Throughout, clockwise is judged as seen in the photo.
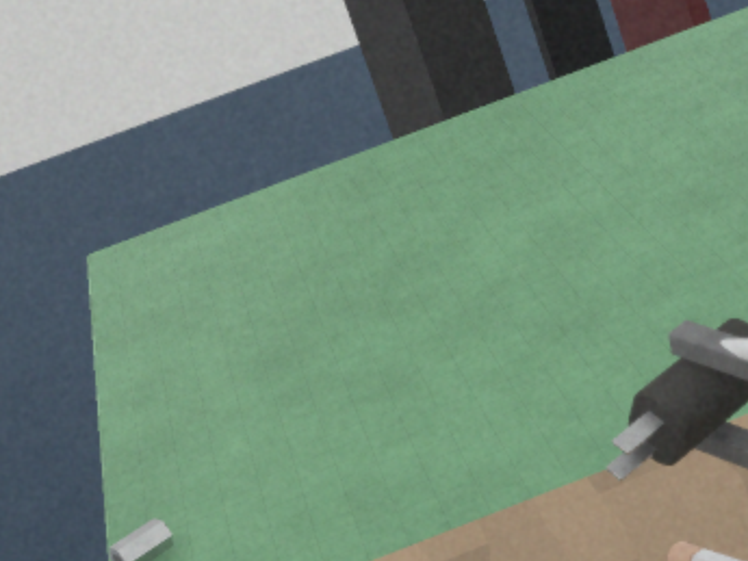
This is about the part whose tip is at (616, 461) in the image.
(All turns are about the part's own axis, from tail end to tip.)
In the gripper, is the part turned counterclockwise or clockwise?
Clockwise
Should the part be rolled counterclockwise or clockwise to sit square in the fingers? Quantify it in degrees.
Counterclockwise, 24°
